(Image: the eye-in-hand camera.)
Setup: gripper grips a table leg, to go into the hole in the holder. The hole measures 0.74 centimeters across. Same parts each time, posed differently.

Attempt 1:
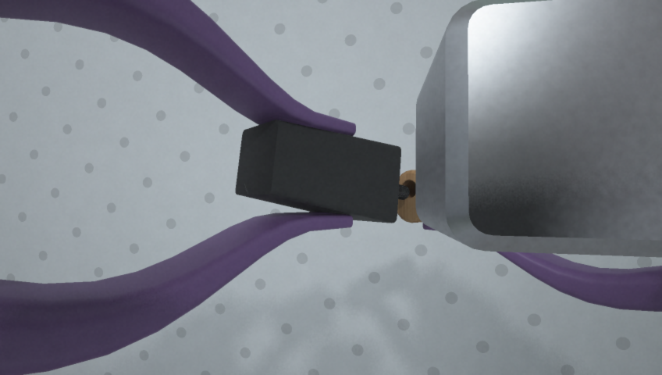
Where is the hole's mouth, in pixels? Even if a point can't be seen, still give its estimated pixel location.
(408, 189)

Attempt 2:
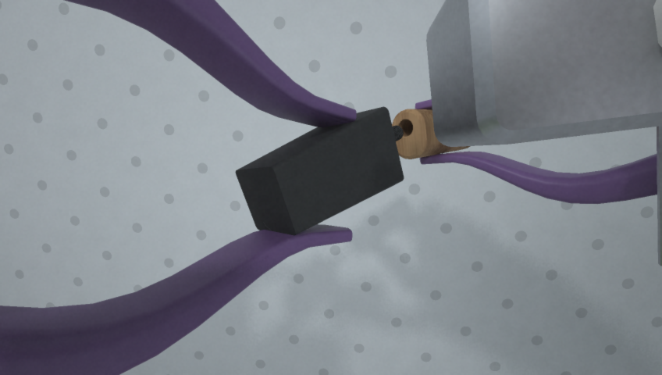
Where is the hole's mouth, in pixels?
(405, 128)

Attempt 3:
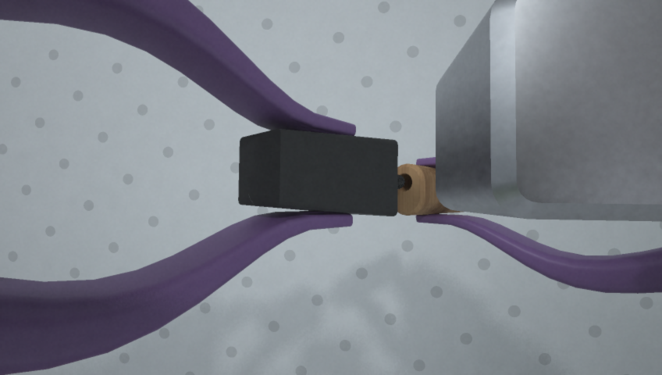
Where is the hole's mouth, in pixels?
(403, 182)

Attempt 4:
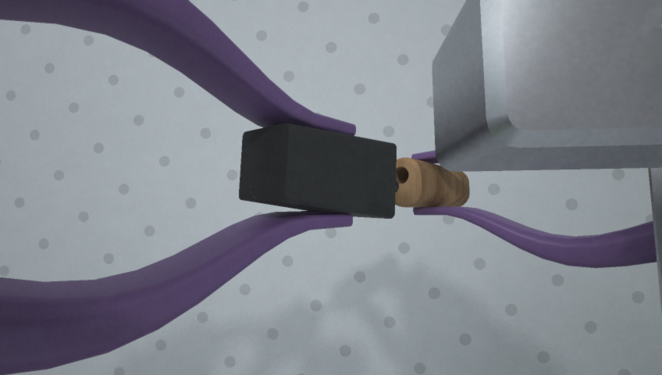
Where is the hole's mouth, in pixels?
(400, 175)

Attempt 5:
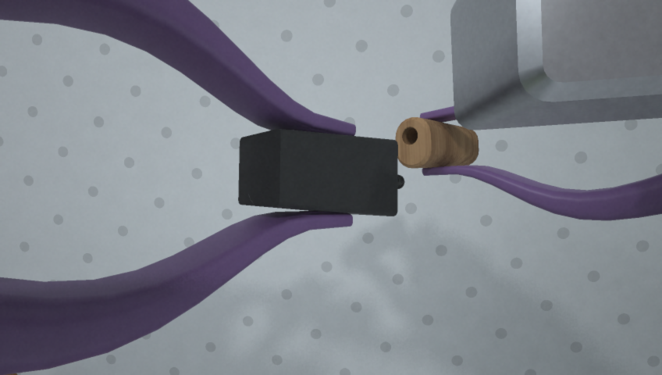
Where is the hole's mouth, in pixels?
(409, 136)

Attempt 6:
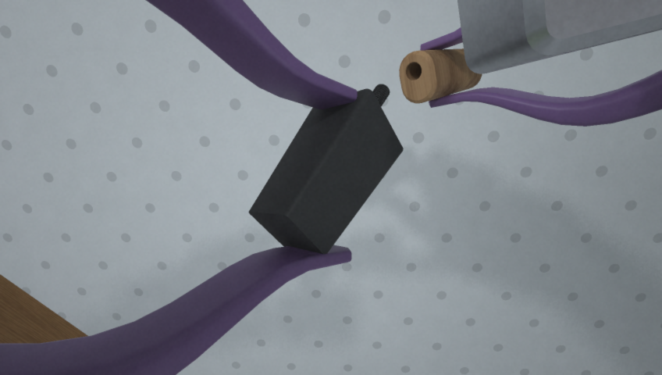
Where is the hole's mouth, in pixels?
(413, 71)

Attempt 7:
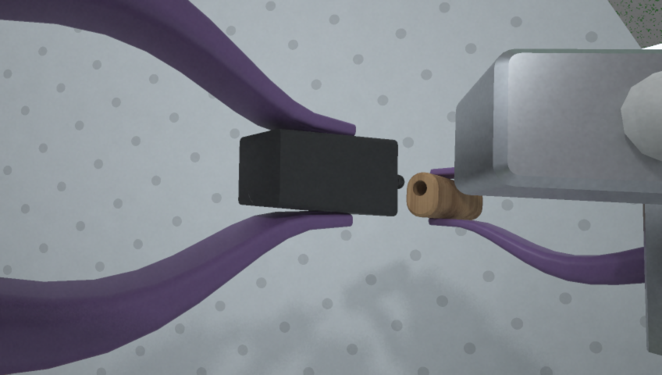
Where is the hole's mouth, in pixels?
(419, 188)

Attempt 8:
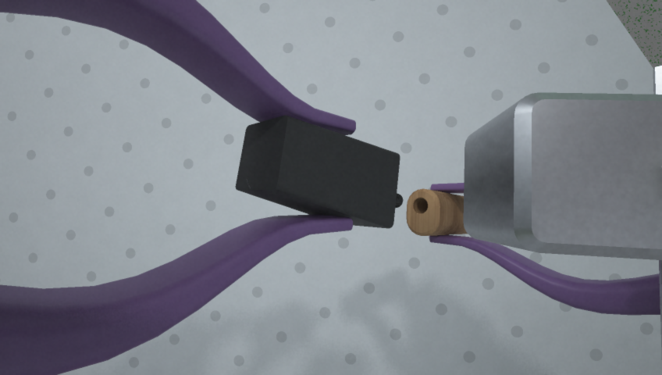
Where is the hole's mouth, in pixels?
(420, 205)
